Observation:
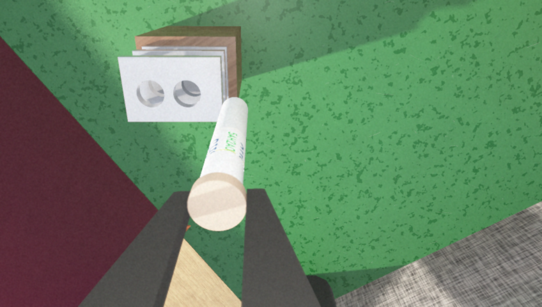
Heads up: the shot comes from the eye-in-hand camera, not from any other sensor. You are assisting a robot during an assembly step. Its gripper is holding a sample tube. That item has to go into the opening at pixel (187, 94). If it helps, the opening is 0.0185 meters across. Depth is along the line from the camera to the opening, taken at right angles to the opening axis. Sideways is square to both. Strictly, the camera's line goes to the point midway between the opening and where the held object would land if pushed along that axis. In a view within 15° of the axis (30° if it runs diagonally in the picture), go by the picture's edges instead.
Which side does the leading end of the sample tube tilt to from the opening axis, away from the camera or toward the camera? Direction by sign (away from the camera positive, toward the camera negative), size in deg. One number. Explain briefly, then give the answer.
If it were straight, the sample tube would be seen about 17° from end-on
It's seen about 17° from end-on
Its rear end leans 17 - 17 = 0°
So: 0
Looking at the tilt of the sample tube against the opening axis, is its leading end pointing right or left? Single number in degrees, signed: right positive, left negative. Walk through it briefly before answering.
Leading end at [234, 109]
50 mm back along its center line: [229, 136]
If it were straight, that would be at [229, 136]
The difference has a component of 0.0 px left
At about 1.9 px/mm, that's 0.0 / 1.9 = 0.0 mm
Its rear end leans asin(0.0 / 50) = 0° that way
So: 0
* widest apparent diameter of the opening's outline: 29 px
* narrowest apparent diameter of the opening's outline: 26 px
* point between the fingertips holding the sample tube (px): [220, 194]
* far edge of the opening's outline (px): [182, 106]
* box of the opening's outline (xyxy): [173, 80, 200, 107]
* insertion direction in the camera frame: [-0.03, -0.41, 0.91]
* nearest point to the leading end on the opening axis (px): [184, 97]
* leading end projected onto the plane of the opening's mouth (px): [235, 105]
